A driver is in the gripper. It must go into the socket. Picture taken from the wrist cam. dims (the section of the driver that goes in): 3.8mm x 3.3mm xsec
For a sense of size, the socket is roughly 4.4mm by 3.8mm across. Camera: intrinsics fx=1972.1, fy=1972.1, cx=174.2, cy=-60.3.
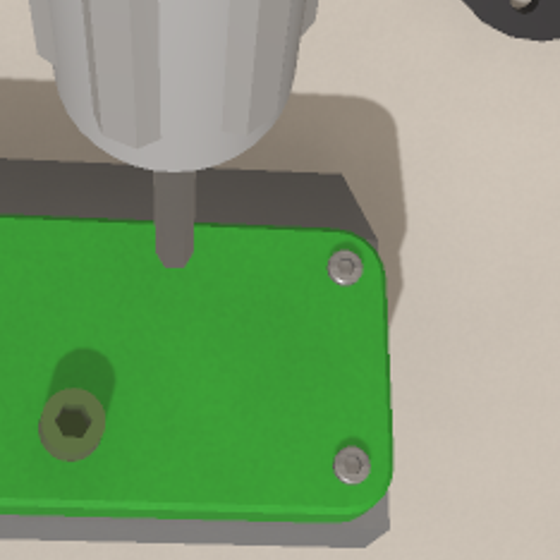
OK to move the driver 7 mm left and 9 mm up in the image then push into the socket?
No. That move goes the wrong way. Swing the driver's tail end 7° right, pivoting on its tip. Move the driver 7 mm left and 9 mm down in the image. Then guide it straight in.
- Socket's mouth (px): (73, 420)
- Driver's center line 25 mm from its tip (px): (174, 171)
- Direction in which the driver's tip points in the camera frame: [0.00, 0.44, 0.90]
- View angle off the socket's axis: 13°

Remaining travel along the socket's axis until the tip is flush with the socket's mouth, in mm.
Hard to tell when looking along the axis: probably 30 to 54 mm. A side view would help.
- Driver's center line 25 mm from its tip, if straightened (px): (209, 173)
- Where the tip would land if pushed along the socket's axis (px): (134, 345)
